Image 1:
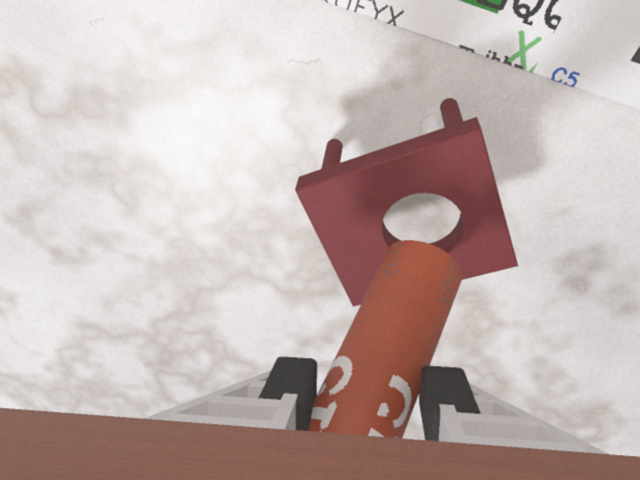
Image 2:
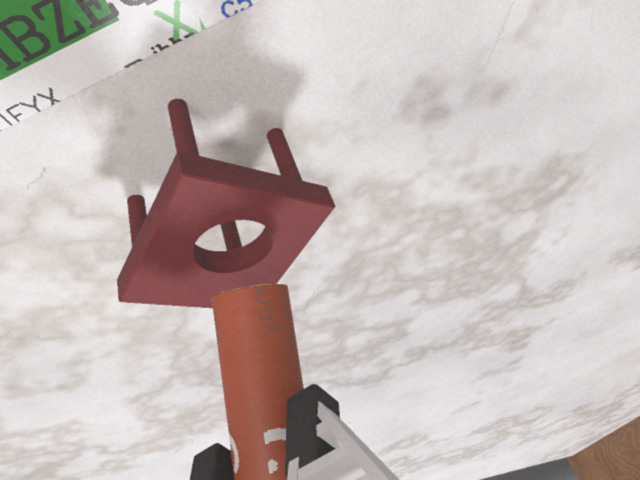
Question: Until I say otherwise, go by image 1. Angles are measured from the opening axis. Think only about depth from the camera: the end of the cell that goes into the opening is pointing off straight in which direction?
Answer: Toward the camera
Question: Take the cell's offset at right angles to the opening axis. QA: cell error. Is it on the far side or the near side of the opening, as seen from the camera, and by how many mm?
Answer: Far side, 2.1 mm
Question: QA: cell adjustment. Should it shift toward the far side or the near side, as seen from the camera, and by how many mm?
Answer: Near side, 2.1 mm
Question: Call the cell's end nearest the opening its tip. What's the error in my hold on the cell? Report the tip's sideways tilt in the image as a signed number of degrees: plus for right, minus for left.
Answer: 23°
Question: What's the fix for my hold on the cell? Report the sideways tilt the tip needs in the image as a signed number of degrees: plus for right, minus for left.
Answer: -23°
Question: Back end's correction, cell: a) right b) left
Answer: a
